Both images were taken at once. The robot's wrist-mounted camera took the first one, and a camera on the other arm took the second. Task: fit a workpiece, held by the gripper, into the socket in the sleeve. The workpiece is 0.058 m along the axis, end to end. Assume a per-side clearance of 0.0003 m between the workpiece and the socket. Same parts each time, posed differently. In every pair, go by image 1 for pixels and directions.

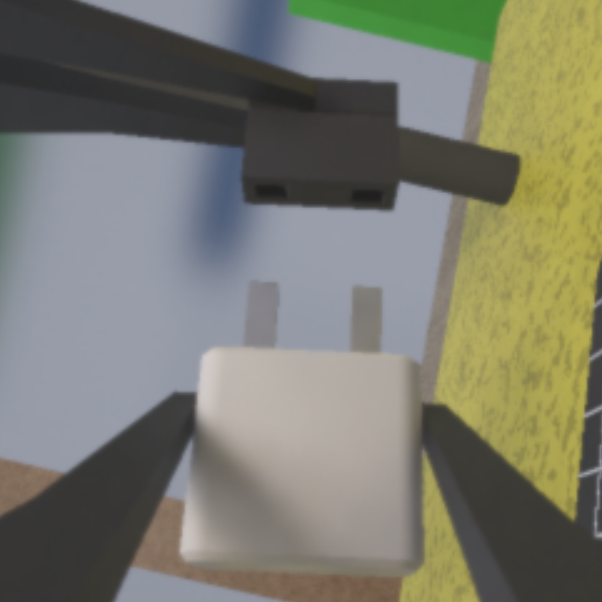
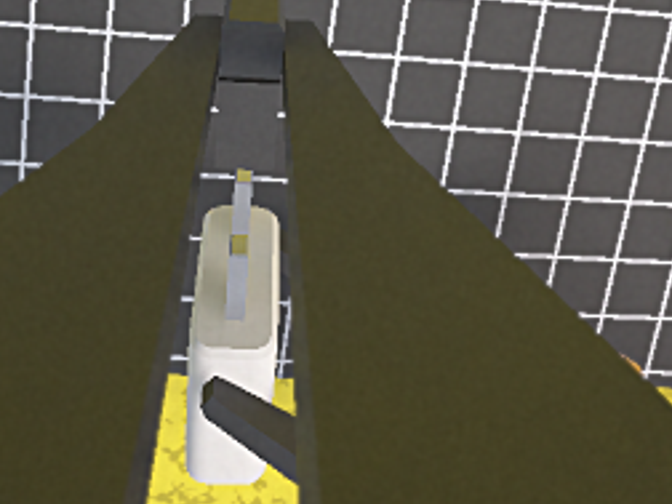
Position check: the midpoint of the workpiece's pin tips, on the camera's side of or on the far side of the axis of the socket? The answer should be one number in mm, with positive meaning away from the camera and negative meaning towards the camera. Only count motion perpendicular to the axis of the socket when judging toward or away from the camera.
0.0
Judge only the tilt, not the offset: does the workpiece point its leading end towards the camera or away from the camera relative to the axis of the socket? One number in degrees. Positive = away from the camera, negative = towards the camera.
0
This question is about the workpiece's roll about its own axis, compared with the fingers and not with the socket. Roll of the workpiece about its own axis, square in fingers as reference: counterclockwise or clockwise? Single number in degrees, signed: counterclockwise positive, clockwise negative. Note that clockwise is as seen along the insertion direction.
0
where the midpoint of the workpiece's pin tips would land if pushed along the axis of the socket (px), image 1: [319, 194]

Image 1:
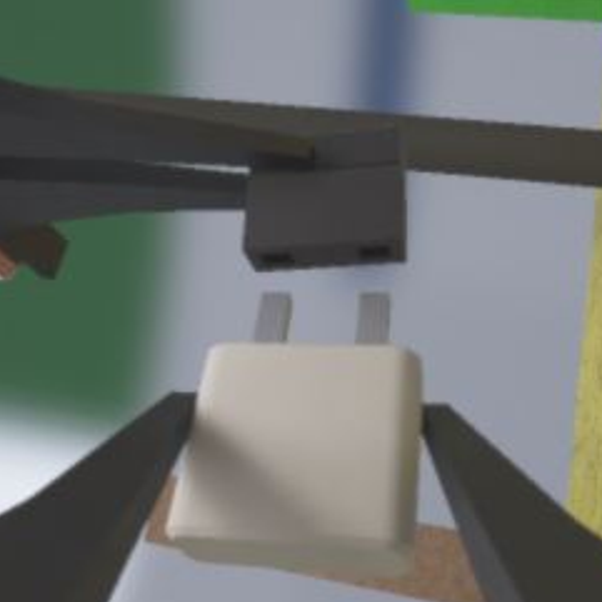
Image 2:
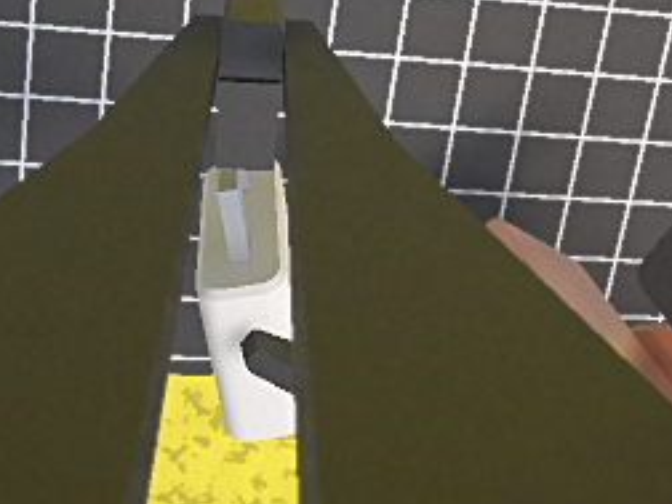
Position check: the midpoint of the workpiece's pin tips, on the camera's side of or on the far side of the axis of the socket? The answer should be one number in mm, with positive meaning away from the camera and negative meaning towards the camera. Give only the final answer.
+3.6
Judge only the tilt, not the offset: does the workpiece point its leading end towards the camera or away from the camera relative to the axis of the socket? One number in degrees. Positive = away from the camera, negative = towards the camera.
+11
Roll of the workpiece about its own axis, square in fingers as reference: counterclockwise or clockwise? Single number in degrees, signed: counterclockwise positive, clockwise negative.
+11
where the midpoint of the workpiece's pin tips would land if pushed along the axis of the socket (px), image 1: [327, 264]

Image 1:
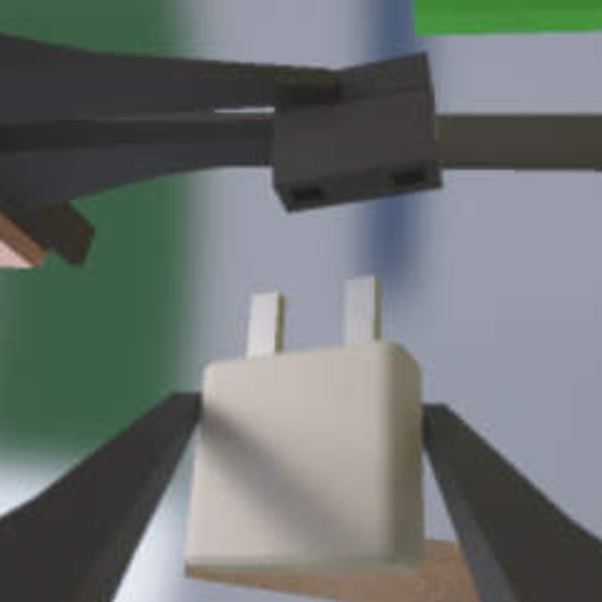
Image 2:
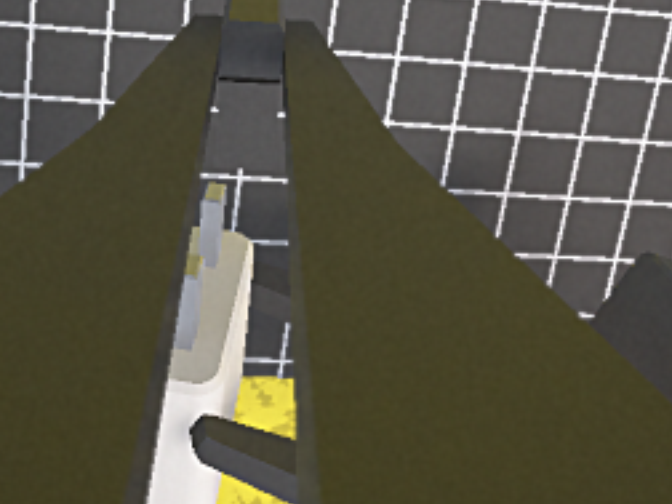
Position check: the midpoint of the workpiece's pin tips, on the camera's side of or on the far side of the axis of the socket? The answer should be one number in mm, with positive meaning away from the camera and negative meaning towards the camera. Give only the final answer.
+10.0
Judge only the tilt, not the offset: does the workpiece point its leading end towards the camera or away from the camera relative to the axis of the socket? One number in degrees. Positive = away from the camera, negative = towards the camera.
-2
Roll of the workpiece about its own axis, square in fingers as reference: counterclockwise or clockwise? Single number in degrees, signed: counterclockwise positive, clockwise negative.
+24
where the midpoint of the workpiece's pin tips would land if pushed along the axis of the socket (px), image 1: [315, 214]

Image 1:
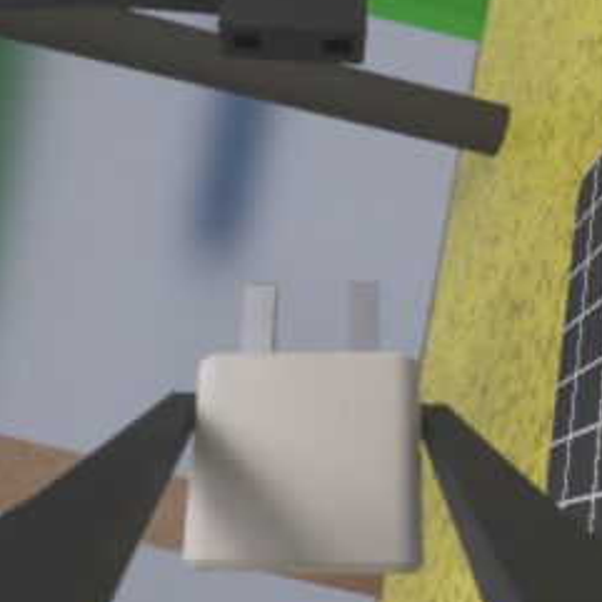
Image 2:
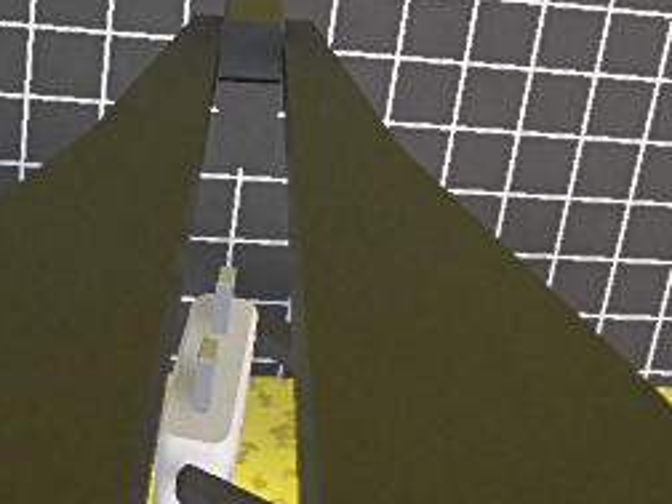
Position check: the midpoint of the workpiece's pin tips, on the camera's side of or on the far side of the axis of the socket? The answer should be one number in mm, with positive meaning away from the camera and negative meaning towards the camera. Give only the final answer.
+4.0
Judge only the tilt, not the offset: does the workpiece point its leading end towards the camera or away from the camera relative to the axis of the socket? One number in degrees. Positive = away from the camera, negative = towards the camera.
-3
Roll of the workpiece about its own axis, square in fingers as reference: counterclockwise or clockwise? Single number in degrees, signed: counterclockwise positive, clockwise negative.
+7
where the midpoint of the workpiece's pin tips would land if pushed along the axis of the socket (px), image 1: [324, 59]

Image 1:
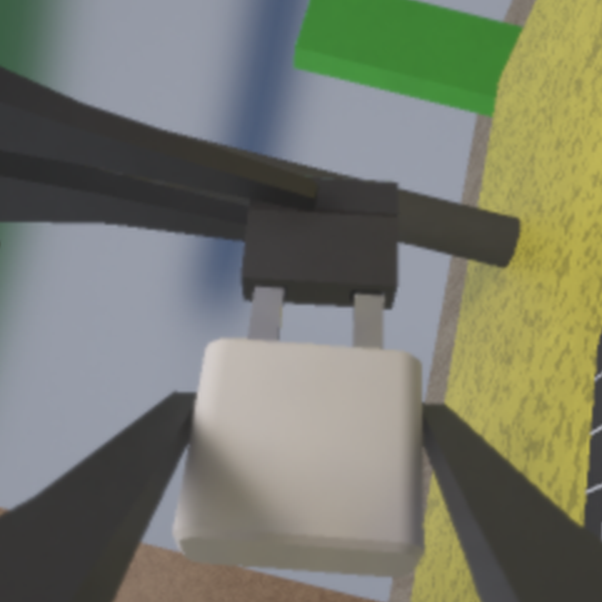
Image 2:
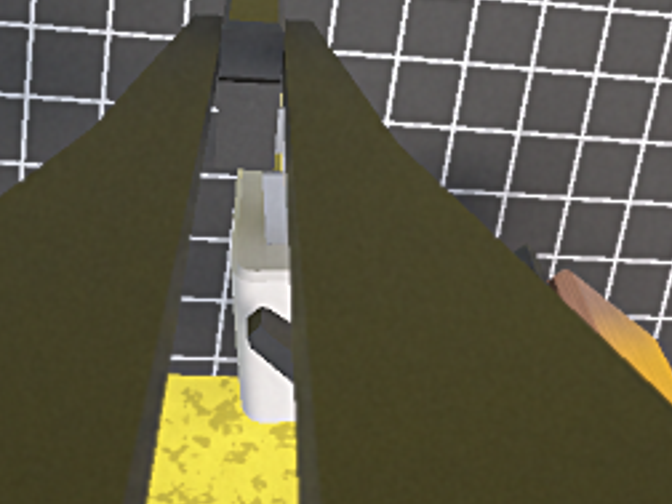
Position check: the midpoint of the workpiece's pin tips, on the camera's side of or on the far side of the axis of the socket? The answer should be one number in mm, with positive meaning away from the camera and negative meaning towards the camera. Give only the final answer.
-5.5
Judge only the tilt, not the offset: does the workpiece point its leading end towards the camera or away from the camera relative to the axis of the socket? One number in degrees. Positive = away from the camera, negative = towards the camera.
+6
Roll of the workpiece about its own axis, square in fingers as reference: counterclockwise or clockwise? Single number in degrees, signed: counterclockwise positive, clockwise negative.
0
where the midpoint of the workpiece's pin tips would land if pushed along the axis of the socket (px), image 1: [320, 281]
